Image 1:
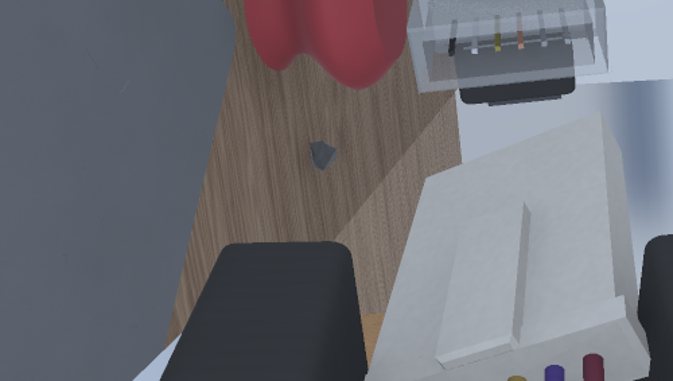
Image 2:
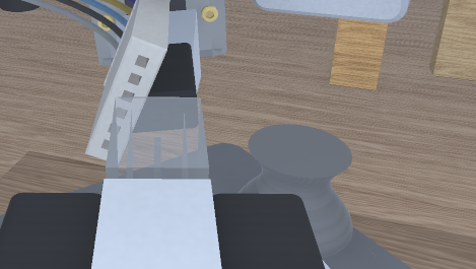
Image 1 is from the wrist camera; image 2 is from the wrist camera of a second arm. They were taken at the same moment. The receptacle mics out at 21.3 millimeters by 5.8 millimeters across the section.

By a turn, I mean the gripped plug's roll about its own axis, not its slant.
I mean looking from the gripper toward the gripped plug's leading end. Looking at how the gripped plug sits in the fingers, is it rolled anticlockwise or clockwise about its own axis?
Anticlockwise
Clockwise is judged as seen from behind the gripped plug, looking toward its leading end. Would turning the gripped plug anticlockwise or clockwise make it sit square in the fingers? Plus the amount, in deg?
27° clockwise
